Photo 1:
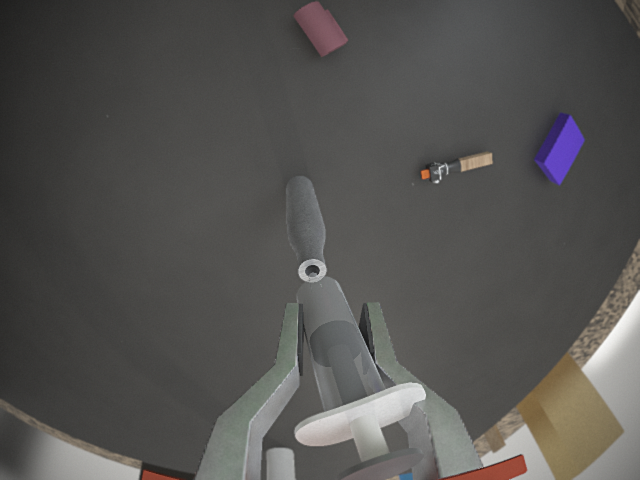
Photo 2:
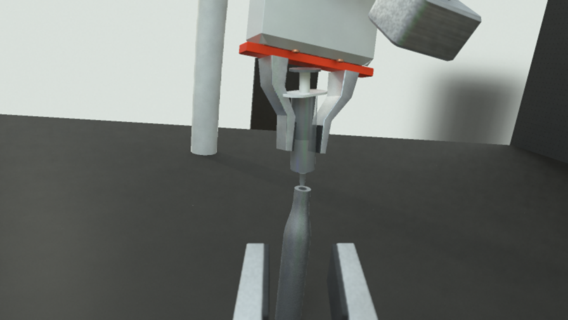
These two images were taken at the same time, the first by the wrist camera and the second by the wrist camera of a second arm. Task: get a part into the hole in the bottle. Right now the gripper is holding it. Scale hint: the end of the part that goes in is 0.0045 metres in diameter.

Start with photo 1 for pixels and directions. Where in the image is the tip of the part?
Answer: (312, 276)
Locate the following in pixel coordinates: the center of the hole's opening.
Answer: (312, 271)
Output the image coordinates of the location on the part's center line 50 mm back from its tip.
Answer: (346, 374)
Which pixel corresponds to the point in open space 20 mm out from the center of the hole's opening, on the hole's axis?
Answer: (317, 302)
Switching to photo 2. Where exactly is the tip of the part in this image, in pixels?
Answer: (302, 185)
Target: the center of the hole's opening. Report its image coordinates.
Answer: (302, 188)
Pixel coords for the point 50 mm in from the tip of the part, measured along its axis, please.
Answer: (303, 115)
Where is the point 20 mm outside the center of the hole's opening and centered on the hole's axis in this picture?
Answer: (305, 161)
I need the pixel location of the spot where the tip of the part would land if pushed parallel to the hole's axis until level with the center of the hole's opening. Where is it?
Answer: (301, 187)
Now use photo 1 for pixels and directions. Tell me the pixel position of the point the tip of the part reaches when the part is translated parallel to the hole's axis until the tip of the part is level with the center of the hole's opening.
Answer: (312, 273)
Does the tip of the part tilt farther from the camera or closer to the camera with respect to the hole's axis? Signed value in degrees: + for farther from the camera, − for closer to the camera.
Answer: -1
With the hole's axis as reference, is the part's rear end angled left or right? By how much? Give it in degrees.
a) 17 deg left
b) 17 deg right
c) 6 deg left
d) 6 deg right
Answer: d
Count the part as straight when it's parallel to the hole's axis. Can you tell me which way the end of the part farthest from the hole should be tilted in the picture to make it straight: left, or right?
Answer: Left
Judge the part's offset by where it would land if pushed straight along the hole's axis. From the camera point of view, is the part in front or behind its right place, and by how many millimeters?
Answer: Behind, 1.2 mm
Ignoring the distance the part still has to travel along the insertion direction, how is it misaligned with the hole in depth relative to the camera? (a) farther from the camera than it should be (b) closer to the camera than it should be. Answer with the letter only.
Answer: a
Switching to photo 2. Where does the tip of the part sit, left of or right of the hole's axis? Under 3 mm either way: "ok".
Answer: ok
